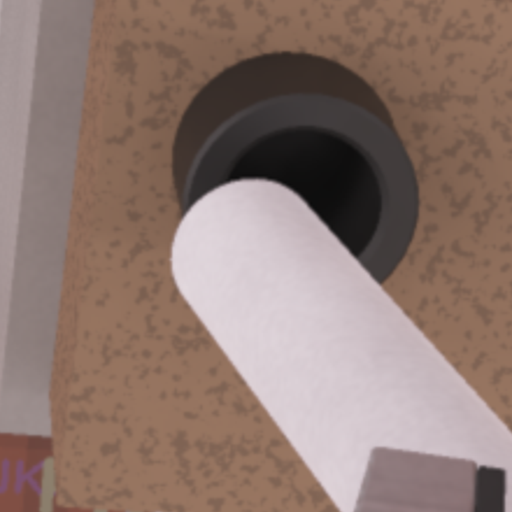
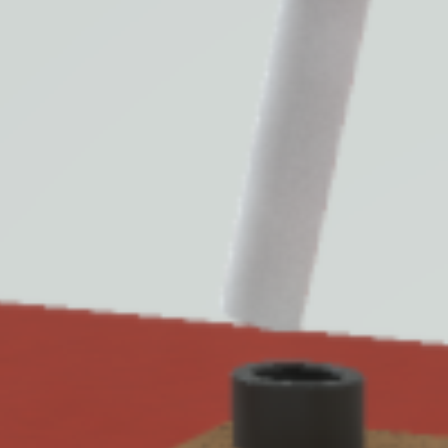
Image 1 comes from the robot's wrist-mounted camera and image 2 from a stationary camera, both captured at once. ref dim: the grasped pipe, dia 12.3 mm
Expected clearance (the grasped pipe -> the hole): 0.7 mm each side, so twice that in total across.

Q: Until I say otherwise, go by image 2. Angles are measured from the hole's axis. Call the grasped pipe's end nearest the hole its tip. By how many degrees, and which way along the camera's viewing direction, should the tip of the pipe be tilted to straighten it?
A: 4° toward the camera
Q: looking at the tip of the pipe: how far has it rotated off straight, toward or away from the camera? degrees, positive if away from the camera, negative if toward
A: +4°
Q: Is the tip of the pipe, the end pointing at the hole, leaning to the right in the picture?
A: No
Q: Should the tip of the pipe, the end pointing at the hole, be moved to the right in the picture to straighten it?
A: Yes
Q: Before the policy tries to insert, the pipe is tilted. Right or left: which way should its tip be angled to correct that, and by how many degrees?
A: Right, 12 degrees
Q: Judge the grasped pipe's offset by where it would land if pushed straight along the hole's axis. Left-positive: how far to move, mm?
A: -5.6 mm
